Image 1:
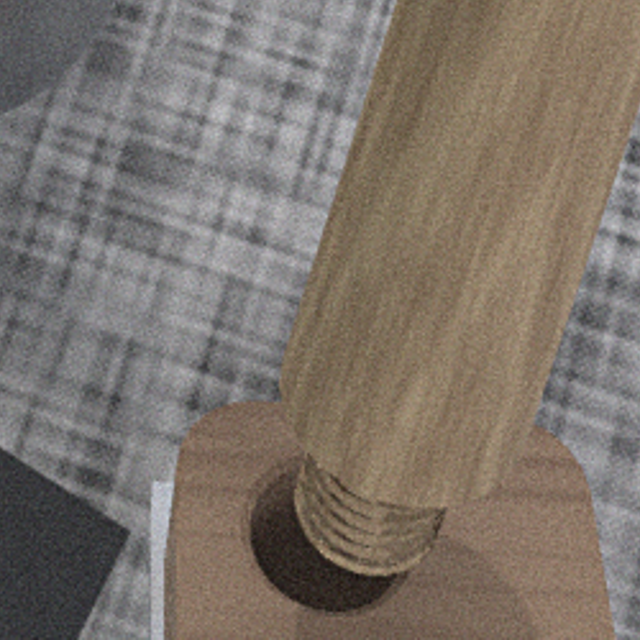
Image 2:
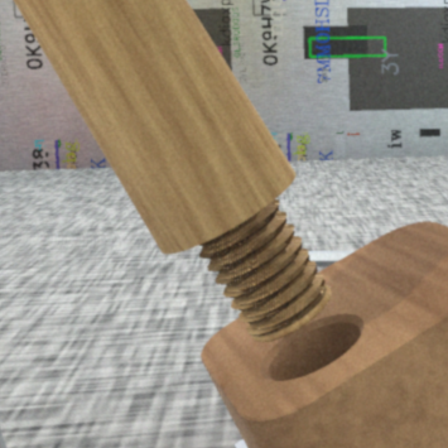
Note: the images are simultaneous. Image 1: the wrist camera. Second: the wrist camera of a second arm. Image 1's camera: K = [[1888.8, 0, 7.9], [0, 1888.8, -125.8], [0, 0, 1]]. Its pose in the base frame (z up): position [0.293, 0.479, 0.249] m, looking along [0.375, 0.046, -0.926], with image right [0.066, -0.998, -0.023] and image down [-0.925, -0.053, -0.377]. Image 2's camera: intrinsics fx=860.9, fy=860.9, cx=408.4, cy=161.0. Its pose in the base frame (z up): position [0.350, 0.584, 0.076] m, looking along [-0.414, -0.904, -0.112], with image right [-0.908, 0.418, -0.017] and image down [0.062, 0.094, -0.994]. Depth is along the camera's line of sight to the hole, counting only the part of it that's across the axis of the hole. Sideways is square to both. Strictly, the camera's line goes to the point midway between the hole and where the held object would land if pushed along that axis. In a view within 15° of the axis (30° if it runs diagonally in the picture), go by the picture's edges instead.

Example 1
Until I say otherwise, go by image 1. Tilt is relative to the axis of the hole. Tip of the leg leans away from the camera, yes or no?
No
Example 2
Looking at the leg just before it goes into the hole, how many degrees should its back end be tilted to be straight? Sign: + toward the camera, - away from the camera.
+5°
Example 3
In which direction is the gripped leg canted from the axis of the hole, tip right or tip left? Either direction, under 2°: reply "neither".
neither
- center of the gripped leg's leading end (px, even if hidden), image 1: (365, 511)
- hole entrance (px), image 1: (327, 532)
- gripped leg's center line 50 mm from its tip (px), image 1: (463, 212)
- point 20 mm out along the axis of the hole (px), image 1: (350, 442)
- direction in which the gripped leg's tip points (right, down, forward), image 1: [-0.06, 0.76, 0.64]
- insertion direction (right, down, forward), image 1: [0.00, 0.71, 0.70]
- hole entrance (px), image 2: (312, 345)
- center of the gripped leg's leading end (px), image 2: (292, 315)
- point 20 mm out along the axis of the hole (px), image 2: (262, 243)
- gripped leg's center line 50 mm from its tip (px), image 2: (135, 56)
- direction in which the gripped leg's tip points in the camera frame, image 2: [0.46, 0.85, 0.25]
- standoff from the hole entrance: 5 mm
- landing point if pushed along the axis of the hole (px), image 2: (304, 340)
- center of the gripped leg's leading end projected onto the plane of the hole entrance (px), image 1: (359, 533)
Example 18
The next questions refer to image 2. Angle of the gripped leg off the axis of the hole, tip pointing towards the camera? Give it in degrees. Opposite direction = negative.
2
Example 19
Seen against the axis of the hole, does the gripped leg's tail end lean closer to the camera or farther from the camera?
farther
